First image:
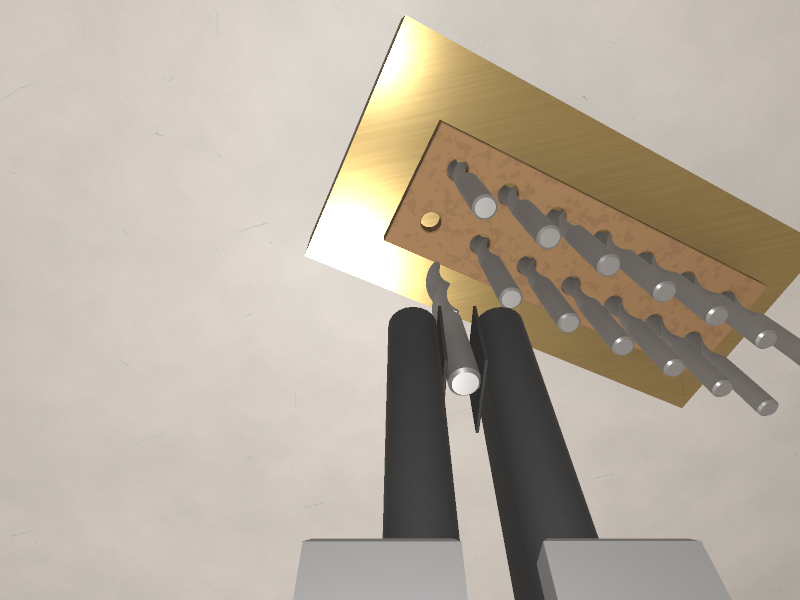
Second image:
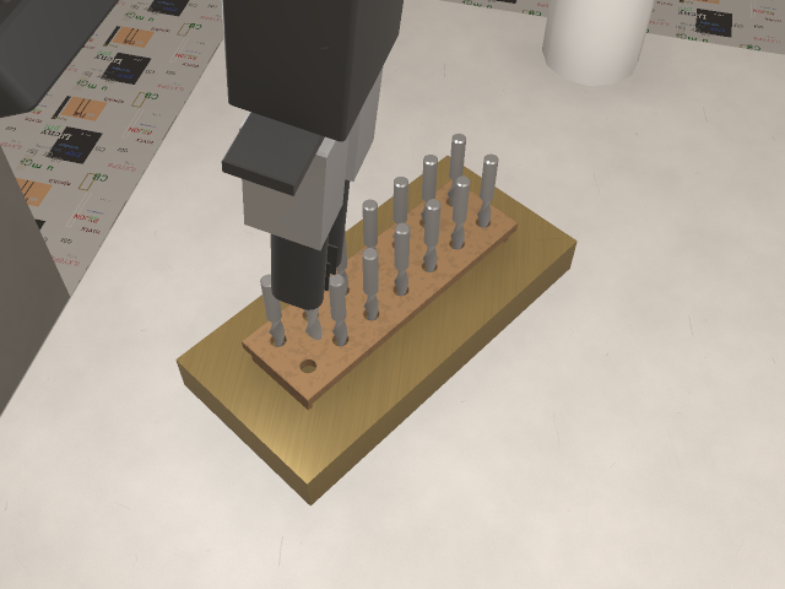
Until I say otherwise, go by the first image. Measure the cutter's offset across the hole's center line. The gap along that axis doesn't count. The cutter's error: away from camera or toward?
Away from the camera.

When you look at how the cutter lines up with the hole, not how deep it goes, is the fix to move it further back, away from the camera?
No

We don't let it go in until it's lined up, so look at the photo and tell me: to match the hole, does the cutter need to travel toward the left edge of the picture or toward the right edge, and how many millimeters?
Toward the right edge, 4.6 mm

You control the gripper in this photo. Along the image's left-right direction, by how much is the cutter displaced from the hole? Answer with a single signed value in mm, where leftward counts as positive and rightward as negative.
+4.6 mm
